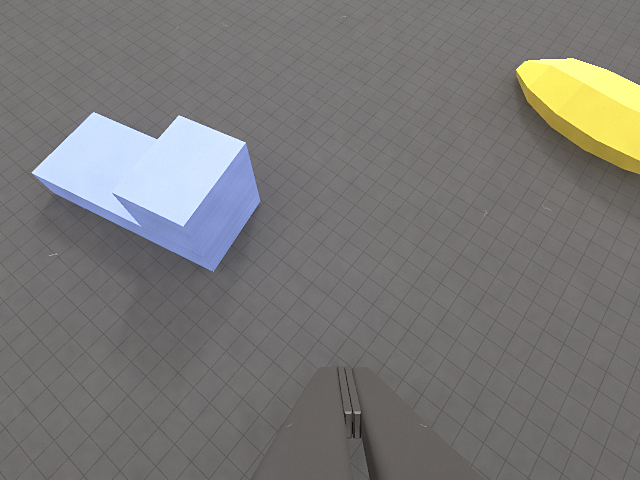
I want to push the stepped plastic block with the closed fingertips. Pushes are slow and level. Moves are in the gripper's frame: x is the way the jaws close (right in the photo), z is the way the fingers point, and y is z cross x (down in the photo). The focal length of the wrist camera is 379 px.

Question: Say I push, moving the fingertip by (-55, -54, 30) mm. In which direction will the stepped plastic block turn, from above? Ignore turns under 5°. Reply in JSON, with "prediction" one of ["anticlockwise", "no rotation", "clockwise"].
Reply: {"prediction": "no rotation"}
